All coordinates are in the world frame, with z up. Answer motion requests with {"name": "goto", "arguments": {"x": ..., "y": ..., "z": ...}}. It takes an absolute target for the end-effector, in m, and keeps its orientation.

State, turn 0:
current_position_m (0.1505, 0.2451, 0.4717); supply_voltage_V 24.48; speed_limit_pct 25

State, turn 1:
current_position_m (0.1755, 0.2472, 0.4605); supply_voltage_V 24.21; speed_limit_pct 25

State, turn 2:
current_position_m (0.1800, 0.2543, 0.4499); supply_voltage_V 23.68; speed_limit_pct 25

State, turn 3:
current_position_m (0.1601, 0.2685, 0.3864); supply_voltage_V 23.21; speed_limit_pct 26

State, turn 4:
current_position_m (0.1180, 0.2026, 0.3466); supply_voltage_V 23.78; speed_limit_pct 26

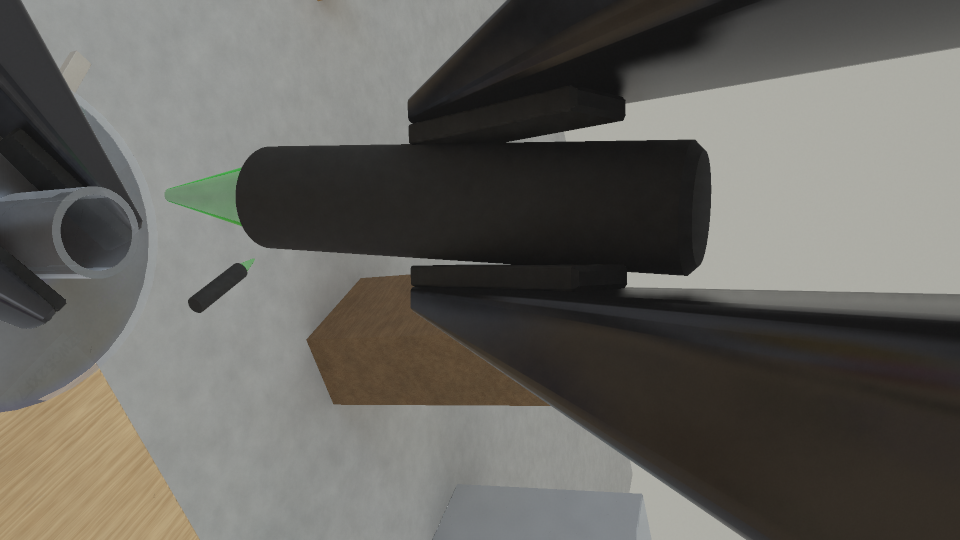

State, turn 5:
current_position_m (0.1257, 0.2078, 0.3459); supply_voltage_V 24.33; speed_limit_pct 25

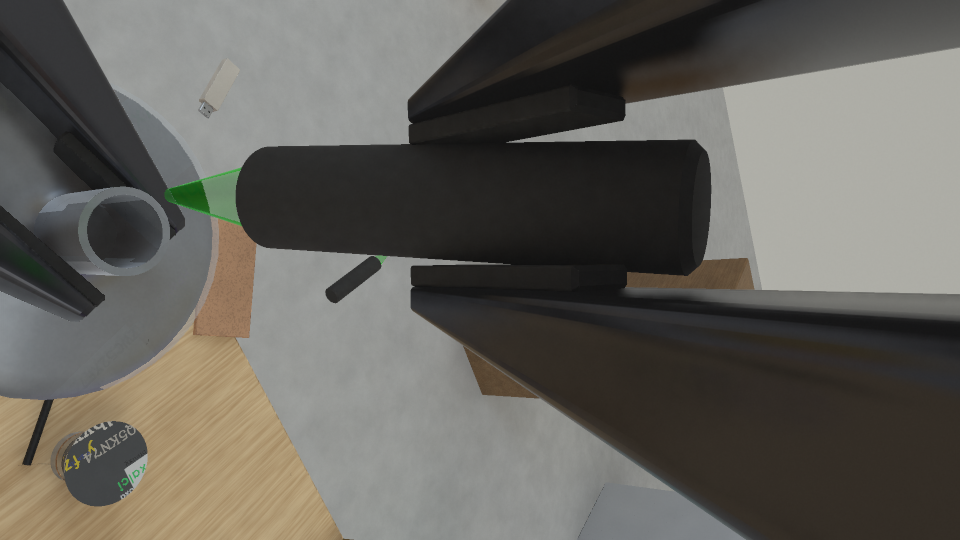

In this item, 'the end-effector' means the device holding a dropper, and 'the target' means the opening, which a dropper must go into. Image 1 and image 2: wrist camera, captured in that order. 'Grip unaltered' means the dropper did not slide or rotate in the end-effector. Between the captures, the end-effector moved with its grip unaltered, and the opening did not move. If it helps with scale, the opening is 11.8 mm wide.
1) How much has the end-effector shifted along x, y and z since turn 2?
(-0.0543, -0.0465, -0.1040)
